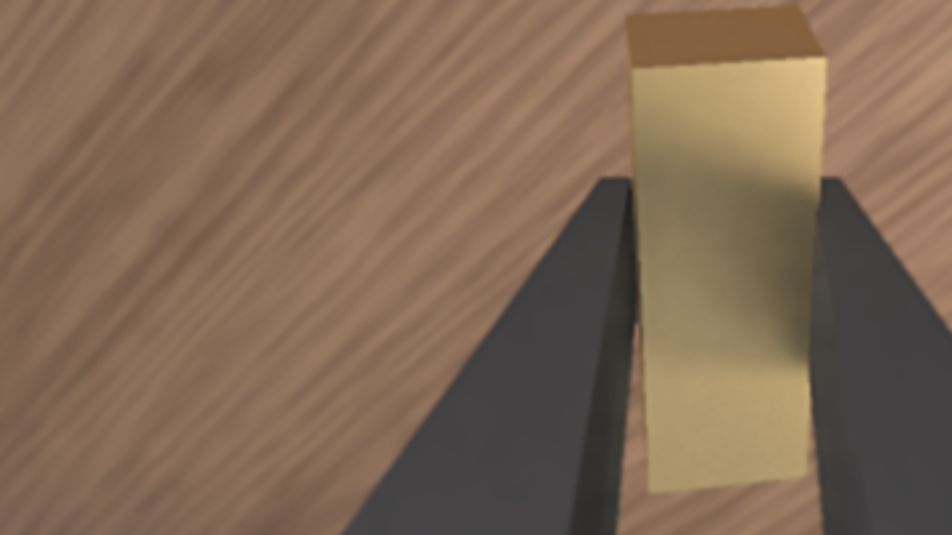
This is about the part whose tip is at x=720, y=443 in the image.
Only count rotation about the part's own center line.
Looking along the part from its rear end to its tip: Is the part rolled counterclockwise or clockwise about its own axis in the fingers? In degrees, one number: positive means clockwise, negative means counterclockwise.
-8
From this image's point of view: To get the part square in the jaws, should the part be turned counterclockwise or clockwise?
clockwise
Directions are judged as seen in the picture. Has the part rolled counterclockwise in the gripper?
yes
